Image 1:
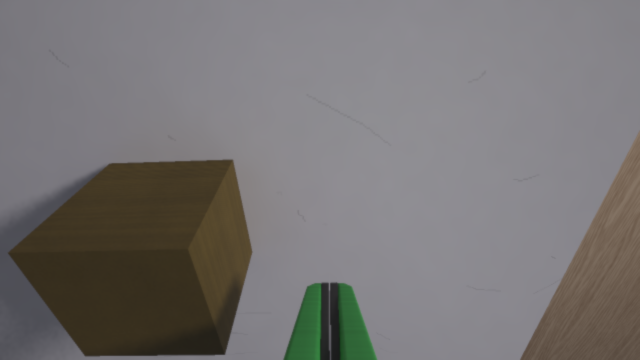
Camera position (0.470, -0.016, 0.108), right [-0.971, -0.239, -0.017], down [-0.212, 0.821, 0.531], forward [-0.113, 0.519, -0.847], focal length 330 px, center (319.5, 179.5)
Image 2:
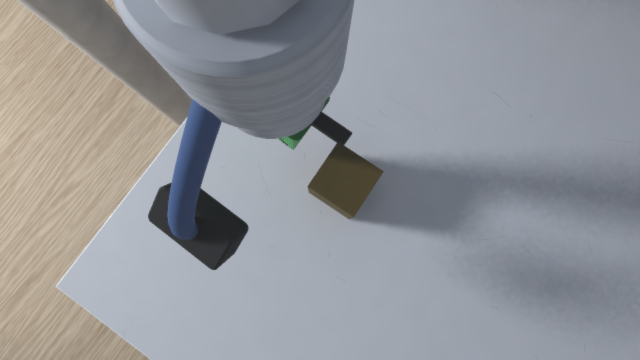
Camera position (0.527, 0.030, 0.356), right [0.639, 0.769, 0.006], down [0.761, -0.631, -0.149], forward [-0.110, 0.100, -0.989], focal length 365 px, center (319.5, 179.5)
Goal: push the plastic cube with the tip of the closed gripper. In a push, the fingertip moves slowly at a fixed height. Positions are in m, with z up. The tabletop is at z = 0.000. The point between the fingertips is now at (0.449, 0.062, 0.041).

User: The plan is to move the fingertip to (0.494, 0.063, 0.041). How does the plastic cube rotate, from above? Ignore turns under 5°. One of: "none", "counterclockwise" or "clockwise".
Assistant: counterclockwise

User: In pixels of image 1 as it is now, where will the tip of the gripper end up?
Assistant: (177, 264)

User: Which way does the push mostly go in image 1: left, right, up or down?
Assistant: left

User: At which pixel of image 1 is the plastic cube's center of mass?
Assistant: (163, 252)
